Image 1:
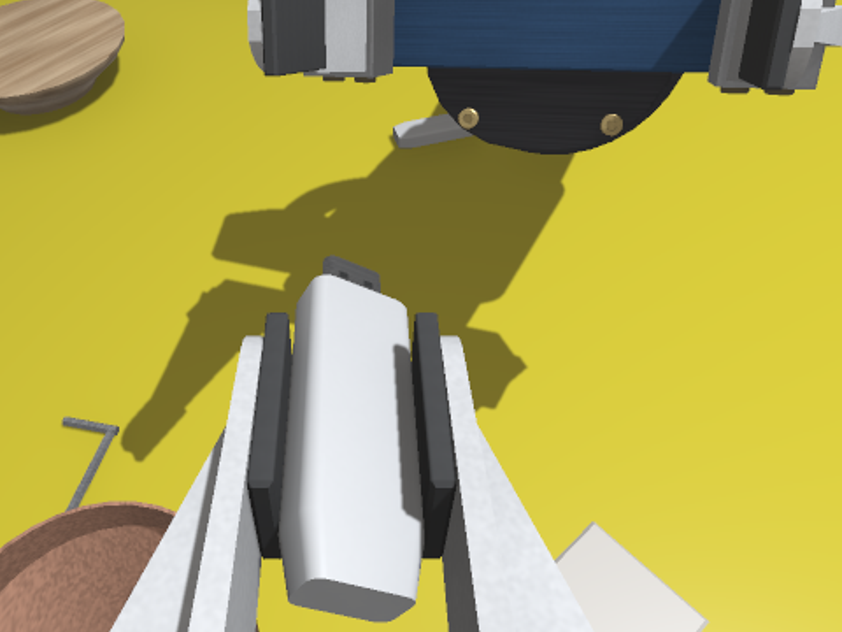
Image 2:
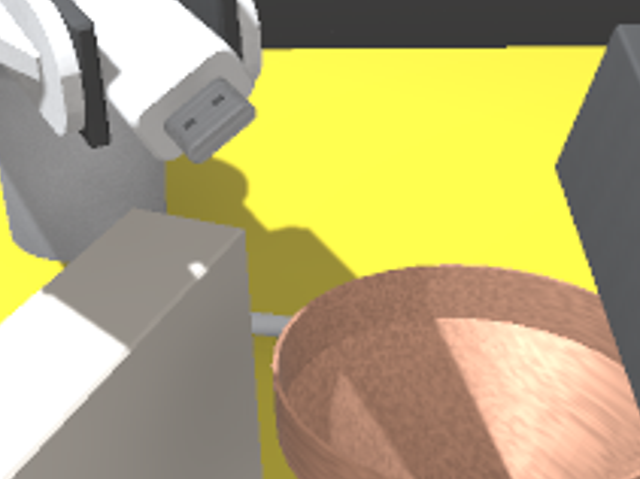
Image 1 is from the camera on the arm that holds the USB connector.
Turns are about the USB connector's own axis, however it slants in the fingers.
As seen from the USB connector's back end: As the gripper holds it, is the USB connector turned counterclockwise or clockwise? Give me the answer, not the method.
Clockwise
